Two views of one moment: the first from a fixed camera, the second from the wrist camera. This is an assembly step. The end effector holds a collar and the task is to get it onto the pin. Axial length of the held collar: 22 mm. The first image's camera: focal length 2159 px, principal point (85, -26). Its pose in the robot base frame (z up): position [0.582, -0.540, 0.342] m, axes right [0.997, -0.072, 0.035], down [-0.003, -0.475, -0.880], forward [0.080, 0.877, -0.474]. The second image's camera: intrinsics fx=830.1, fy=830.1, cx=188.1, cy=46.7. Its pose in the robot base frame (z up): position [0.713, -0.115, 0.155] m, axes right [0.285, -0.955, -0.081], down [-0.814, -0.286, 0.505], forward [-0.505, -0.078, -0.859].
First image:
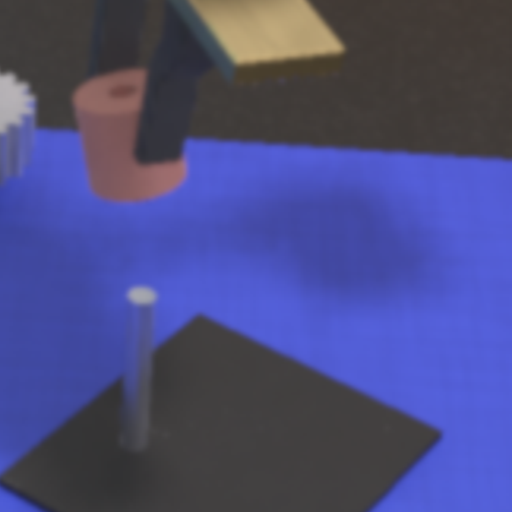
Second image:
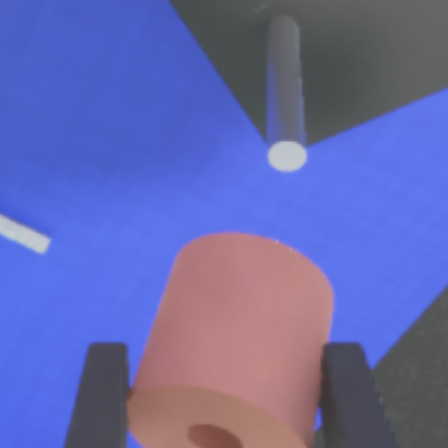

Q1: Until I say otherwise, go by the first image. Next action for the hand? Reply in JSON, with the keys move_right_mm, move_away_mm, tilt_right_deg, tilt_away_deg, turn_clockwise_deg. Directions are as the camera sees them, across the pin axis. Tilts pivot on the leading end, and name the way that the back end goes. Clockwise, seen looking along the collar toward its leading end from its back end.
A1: {"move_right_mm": 2.4, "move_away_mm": -4.7, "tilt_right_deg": 12, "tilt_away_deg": -6, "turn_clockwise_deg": 0}
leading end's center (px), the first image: (138, 179)
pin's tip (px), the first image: (142, 295)
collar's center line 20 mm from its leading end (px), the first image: (124, 98)
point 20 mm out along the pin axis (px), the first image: (146, 223)
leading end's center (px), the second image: (252, 285)
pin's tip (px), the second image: (287, 156)
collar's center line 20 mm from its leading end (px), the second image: (217, 425)
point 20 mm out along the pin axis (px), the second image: (290, 242)
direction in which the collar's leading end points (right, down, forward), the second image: [0.26, -0.60, 0.75]
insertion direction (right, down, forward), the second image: [0.08, -0.50, 0.86]
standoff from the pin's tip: 28.3 mm
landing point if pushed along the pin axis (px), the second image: (254, 156)
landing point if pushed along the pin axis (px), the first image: (132, 282)
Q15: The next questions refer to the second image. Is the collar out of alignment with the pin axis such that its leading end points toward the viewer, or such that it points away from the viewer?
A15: toward
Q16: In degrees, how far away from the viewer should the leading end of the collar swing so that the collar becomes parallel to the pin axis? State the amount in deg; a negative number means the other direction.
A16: +8
